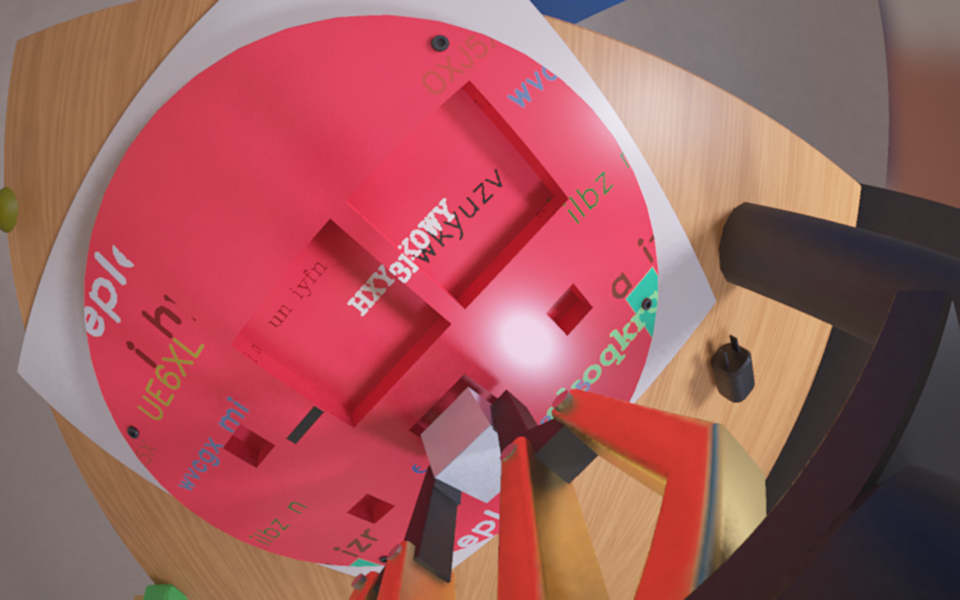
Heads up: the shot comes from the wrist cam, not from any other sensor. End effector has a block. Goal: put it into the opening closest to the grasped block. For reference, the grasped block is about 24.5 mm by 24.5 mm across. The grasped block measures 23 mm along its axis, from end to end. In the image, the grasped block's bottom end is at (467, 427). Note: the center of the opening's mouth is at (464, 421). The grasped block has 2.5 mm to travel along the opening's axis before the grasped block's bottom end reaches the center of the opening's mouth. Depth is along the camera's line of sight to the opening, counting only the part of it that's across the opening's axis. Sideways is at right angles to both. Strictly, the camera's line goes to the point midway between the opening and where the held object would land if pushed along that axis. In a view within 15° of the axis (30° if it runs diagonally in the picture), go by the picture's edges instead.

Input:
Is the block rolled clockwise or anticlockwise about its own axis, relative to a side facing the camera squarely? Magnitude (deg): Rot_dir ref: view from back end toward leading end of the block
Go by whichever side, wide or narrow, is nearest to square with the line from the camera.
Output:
anticlockwise, 24°
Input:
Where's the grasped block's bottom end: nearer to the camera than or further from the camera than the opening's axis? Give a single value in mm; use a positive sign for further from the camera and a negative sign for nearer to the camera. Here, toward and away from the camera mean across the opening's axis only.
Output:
1
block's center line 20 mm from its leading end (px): (485, 461)
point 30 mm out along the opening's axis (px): (493, 476)
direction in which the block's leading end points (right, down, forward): [-0.30, -0.28, 0.91]
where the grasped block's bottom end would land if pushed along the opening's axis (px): (465, 423)
